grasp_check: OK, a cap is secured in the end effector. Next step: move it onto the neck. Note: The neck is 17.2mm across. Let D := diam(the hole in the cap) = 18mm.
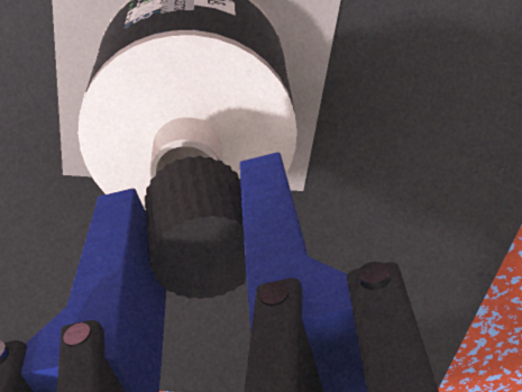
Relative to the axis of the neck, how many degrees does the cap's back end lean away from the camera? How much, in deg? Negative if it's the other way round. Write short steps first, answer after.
If it were straight, the cap would be seen about 35° from end-on
It's seen about 38° from end-on
Its back end leans 38 - 35 = 3° away from the camera, so its leading end points towards the camera
=> 3

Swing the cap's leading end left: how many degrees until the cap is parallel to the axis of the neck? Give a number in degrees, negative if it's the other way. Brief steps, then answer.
Leading end at [194, 197]
20 mm back along its center line: [205, 258]
If it were straight, that would be at [192, 255]
The difference has a component of 13.4 px right
At about 5.02 px/mm, that's 13.4 / 5.02 = 2.7 mm
Its back end leans asin(2.7 / 20) = 8° that way, so its leading end points left
=> -8

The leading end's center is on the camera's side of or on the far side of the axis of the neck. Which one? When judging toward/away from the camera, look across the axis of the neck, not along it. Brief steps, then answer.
Leading end at [194, 197], neck at [185, 172]
Gap along the axis ≈ 12.8 mm
Pushed straight on, it lands at [195, 166]
Its miss has a component of 5.8 px towards the camera
Scale that way ≈ 3.61 px/mm
Offset = 5.8 / 3.61 = 1.6 mm
=> Camera's side

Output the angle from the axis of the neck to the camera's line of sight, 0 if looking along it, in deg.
33°

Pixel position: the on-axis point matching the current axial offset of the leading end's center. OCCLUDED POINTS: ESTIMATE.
[184, 203]
